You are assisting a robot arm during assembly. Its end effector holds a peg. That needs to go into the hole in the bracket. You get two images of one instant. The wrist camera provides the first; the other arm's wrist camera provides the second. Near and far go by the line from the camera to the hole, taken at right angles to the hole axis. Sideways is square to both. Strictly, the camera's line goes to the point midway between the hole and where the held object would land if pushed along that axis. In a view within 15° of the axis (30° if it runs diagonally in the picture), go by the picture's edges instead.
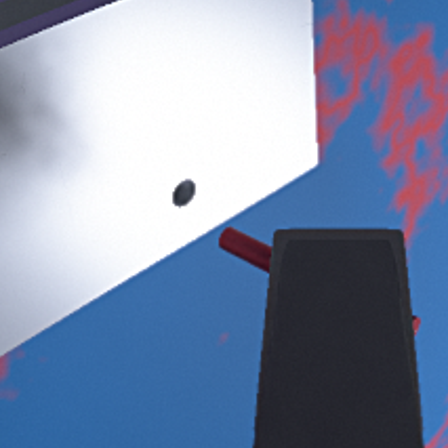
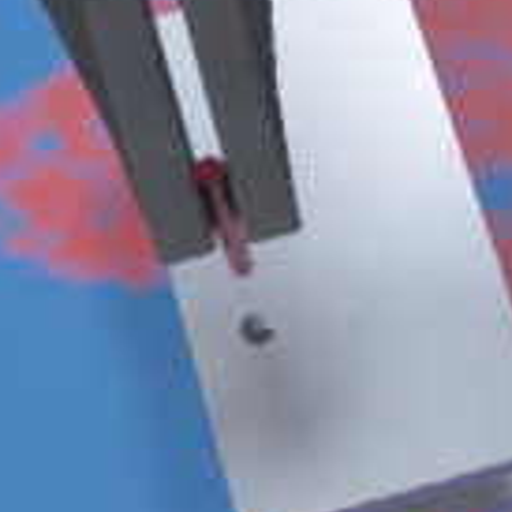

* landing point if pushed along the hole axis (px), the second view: (257, 311)
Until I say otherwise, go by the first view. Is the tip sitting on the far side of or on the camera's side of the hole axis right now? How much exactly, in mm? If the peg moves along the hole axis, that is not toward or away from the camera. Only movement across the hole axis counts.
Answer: camera's side, 2.3 mm
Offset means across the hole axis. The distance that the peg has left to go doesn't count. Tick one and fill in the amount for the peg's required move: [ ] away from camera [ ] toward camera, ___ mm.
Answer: Away from camera, 2.3 mm
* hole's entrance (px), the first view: (184, 193)
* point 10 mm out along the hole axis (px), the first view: (215, 215)
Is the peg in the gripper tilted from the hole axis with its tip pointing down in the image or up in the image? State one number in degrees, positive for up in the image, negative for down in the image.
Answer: -6.7
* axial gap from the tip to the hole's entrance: 17.3 mm
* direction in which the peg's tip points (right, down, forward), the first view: [-0.81, -0.33, 0.48]
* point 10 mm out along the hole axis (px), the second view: (249, 302)
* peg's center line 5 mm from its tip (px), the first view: (247, 248)
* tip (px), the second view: (241, 265)
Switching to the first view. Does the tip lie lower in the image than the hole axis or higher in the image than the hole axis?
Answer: lower
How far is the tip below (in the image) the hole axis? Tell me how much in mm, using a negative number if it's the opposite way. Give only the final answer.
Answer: 2.3
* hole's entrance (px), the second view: (258, 328)
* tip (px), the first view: (226, 237)
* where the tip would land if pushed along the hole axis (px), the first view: (170, 198)
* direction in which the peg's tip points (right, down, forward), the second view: [-0.03, 0.21, 0.98]
